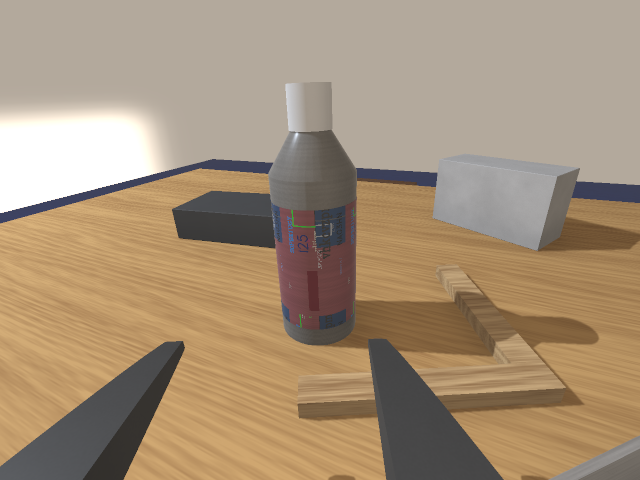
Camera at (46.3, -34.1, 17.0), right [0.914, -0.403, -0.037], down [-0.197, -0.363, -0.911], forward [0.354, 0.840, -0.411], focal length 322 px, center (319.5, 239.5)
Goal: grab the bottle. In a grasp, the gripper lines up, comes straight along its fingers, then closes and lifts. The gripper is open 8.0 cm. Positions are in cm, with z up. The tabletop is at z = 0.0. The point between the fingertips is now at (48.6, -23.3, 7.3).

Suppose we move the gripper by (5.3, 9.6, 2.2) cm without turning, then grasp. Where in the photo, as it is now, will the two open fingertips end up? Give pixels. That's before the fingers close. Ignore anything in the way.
(249, 212) and (361, 209)

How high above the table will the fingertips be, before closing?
9.5 cm

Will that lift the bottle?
Yes.

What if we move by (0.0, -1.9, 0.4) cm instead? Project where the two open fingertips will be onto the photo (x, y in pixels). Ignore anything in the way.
(184, 368) and (395, 366)

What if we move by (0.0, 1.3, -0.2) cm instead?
(183, 330) and (353, 327)

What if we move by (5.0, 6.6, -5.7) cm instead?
(268, 326) and (377, 324)

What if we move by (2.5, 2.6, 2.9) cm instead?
(221, 250) and (384, 246)

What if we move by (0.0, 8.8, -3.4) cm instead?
(188, 303) and (300, 301)

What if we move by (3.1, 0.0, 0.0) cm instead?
(254, 323) and (426, 321)

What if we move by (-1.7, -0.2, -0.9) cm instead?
(145, 377) and (334, 375)
